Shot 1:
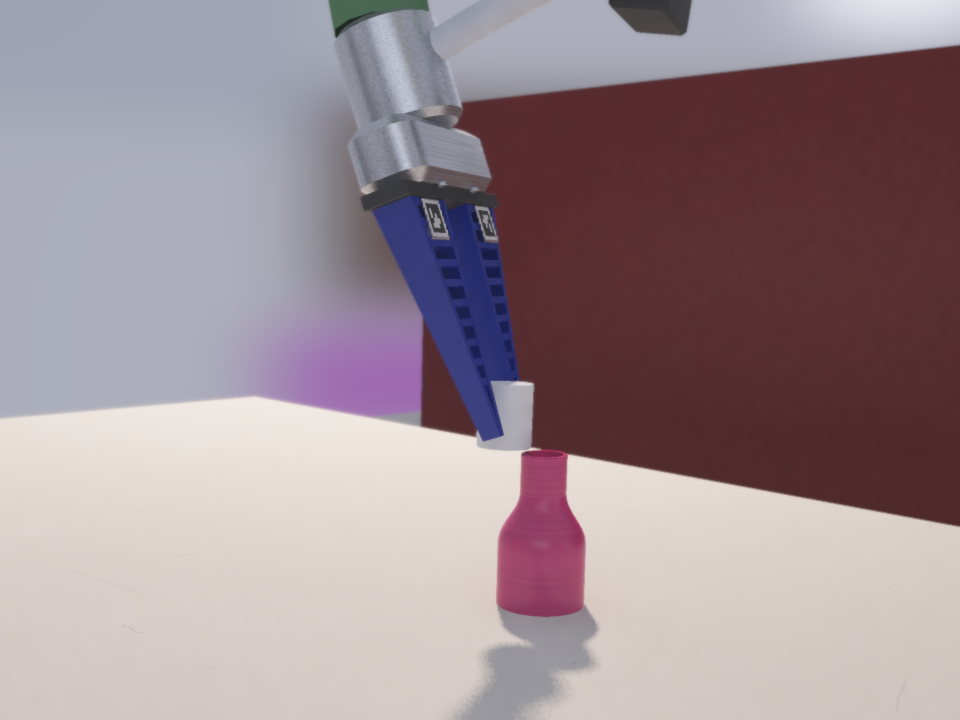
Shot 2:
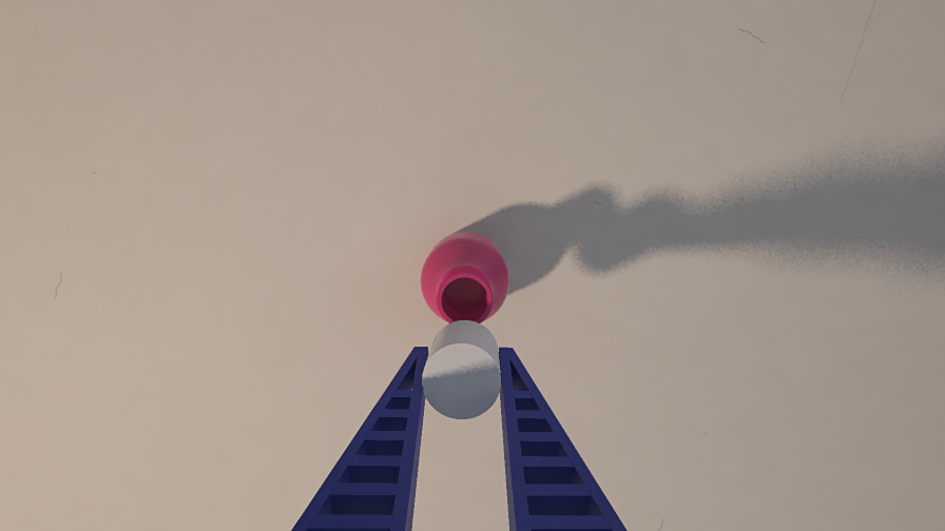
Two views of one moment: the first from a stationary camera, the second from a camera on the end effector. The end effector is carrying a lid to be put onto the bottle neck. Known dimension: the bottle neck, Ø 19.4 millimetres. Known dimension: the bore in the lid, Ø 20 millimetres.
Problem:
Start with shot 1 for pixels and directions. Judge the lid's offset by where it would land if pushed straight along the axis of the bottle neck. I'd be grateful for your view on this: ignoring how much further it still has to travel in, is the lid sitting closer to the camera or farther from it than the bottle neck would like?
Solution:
farther
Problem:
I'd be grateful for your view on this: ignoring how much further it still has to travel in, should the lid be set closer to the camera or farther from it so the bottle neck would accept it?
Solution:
closer
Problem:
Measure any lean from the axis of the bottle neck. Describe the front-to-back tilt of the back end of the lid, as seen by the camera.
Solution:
Leaning away from the camera
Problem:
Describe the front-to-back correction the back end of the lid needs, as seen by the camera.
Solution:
Leaning toward the camera
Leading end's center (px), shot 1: (503, 447)
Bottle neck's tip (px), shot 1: (544, 453)
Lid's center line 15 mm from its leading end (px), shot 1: (504, 411)
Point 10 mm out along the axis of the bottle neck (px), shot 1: (545, 429)
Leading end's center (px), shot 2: (464, 352)
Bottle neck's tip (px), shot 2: (464, 300)
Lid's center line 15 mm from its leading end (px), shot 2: (463, 367)
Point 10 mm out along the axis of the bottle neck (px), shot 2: (464, 307)
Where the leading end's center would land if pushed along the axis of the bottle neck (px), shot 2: (464, 351)
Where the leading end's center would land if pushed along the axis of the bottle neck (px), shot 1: (503, 450)
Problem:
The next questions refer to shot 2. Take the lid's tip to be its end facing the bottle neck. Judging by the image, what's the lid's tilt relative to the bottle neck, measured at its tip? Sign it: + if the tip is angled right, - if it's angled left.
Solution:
1.9°
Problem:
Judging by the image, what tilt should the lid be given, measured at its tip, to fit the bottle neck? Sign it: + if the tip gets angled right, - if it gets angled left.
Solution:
-1.9°
